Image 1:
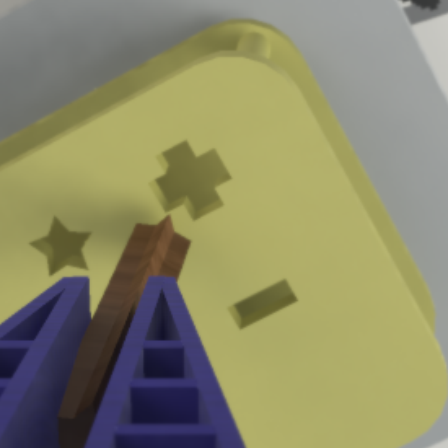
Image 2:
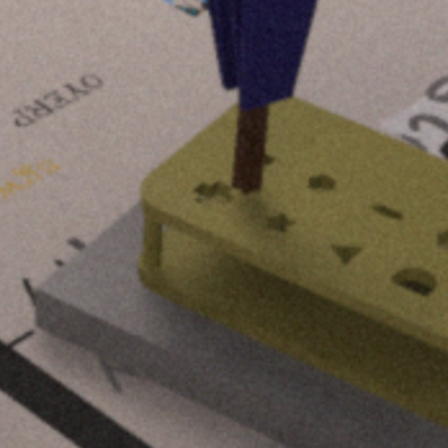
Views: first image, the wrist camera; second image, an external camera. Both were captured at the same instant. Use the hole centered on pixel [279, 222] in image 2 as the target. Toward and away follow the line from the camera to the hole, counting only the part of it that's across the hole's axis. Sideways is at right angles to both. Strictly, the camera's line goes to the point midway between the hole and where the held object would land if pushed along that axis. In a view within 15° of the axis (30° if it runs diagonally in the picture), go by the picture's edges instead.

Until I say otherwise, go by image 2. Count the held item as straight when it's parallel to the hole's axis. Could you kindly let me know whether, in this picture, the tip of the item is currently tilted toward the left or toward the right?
The tip is tilted toward the left.
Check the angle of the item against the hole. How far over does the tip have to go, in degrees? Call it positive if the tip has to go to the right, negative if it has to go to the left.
+2°
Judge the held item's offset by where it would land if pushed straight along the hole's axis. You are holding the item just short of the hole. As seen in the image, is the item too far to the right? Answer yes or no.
No
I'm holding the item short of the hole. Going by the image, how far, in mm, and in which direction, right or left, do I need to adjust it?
9 mm, right
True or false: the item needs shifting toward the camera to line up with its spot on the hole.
True
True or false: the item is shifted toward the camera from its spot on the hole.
False
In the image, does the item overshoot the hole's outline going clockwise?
Yes.
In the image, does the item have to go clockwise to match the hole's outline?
No.
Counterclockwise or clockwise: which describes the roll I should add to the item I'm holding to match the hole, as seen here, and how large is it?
Counterclockwise, 29°.
